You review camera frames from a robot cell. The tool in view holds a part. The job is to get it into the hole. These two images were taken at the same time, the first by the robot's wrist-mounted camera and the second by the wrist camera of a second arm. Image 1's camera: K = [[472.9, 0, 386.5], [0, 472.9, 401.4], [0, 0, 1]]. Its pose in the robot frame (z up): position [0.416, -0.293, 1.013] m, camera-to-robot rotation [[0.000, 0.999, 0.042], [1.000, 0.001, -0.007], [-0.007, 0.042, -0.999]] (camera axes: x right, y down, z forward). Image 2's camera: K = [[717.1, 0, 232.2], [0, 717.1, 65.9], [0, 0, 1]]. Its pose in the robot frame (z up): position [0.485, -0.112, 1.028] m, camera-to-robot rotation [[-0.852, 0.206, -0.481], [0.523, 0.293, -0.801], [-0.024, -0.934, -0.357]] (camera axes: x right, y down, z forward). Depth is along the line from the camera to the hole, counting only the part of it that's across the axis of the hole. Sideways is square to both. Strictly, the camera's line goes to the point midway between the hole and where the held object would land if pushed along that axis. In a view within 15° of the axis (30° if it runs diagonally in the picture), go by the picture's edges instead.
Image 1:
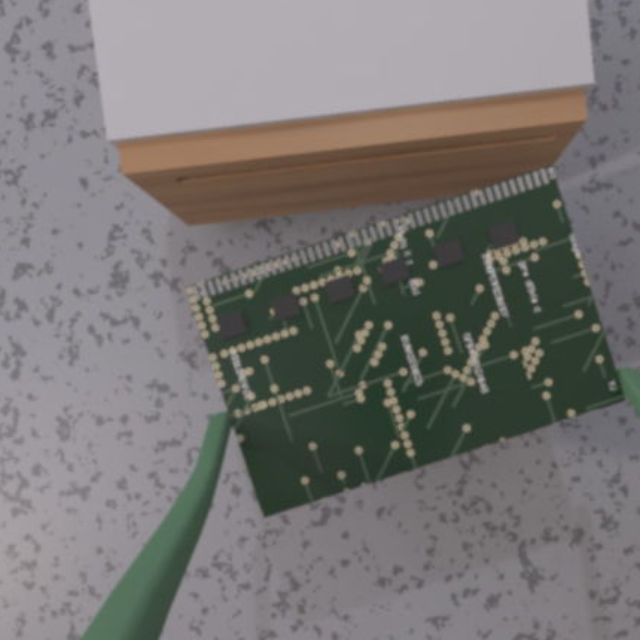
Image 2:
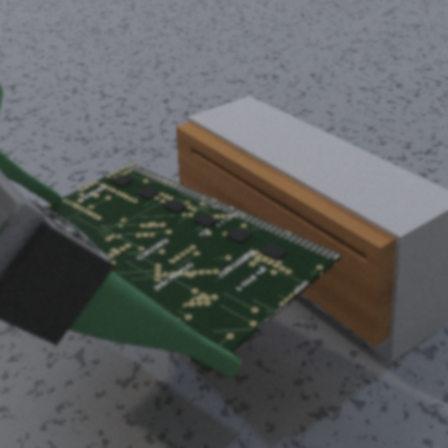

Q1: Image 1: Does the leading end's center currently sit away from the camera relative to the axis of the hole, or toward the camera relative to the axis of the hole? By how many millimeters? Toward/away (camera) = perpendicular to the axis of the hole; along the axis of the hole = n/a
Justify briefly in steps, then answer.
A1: Image 1: leading end at (367, 227), hole at (365, 159)
Image 2: leading end at (224, 205), hole at (266, 196)
Let g be the gap along the axis, d the offset away from image 1's camera, and s the offset to the right in image 1
s ≈ -1.3 mm
In image 1 it looks 14.9 mm out along the axis: 0.91 g + 0.42 d = 14.9
In image 2 it looks -3.0 mm across the axis (down is positive): 0.78 d + 0.63 s = -3.0
Solving: g = 17.7 mm, d = -2.8 mm
Final answer: toward, 2.8 mm

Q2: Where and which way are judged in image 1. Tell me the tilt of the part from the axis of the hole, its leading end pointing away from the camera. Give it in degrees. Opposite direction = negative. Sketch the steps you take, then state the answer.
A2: If it were straight, the part would be seen about 72° from end-on
It's seen about 71° from end-on
Its back end leans 72 - 71 = 1° toward the camera, so its leading end points away from the camera
Final answer: 1

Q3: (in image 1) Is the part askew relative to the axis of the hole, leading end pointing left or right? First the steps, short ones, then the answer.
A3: Leading end at (367, 227)
50 mm back along its center line: (430, 419)
If it were straight, that would be at (389, 427)
The difference has a component of 40.8 px right
At about 4.0 px/mm, that's 40.8 / 4.0 = 10.2 mm
Its back end leans asin(10.2 / 50) = 12° that way, so its leading end points left
Final answer: left

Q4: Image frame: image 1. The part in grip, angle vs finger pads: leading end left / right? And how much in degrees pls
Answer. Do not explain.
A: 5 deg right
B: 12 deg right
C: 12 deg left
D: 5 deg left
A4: C

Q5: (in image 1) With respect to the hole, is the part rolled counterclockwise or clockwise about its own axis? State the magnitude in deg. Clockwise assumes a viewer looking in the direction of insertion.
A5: 0 deg
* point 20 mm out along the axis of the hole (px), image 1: (374, 239)
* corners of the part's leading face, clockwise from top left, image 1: (194, 283), (542, 167), (540, 170), (197, 285)
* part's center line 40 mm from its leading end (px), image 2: (139, 258)
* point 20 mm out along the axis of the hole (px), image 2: (222, 216)
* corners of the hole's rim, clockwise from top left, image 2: (193, 149), (360, 252), (360, 257), (194, 153)
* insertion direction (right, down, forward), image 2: [0.79, -0.24, 0.57]
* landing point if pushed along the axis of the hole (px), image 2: (263, 188)
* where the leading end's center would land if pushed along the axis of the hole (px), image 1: (359, 154)
